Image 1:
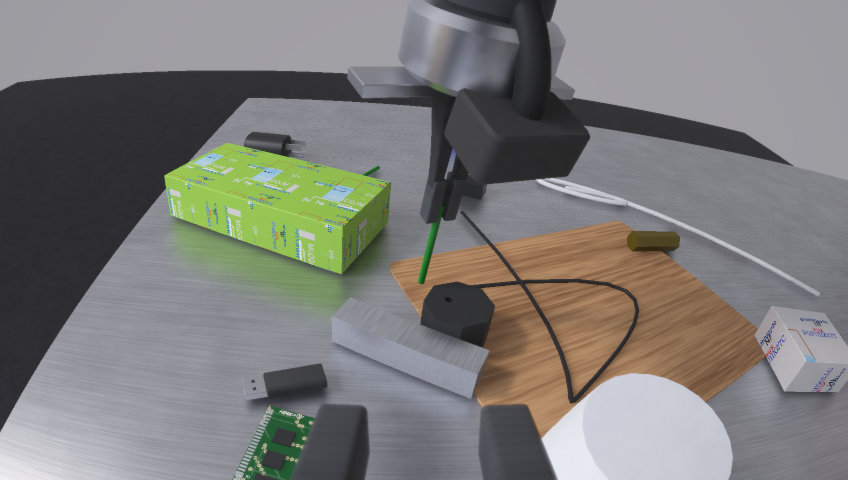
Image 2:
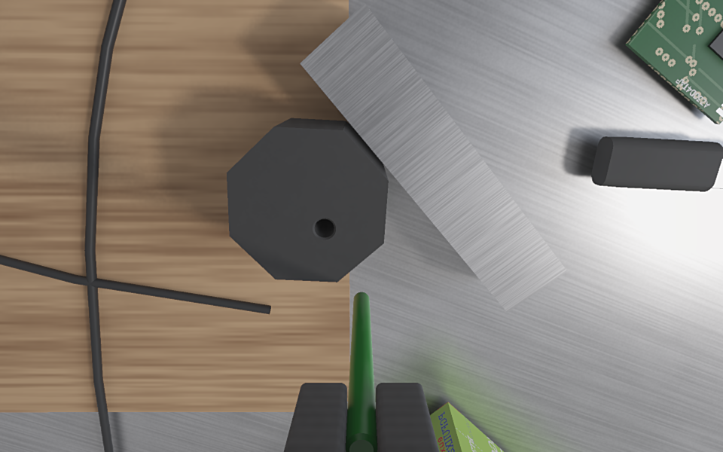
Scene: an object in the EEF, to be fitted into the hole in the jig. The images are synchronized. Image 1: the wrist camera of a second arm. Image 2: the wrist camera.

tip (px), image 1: [421, 282]
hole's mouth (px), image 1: [449, 299]
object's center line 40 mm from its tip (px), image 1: [433, 232]
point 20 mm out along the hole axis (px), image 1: [454, 271]
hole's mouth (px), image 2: [324, 228]
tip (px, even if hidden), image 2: [361, 298]
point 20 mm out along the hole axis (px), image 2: [317, 259]
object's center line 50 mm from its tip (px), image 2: [361, 406]
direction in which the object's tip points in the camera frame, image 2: [0.00, -0.16, 0.99]
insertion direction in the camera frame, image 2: [-0.01, -0.31, 0.95]
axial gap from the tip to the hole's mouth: 0 mm
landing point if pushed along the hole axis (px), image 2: [361, 298]
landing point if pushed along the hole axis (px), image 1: [420, 282]
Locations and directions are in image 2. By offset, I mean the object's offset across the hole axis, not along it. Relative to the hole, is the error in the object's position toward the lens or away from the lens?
Away from the lens
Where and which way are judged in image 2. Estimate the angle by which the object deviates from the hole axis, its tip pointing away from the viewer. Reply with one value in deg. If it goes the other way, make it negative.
8.9
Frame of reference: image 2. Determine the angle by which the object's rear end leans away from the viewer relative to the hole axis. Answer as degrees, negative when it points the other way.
-8.9
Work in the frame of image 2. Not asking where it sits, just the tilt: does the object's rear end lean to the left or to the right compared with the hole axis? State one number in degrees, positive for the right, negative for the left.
-1.2
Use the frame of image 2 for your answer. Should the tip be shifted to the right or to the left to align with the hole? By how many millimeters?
left, 11 mm
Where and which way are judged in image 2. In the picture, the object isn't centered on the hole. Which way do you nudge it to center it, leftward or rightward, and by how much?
Leftward, 11 mm
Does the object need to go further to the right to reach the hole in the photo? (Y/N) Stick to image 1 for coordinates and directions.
Y
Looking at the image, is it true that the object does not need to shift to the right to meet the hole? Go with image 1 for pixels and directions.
No
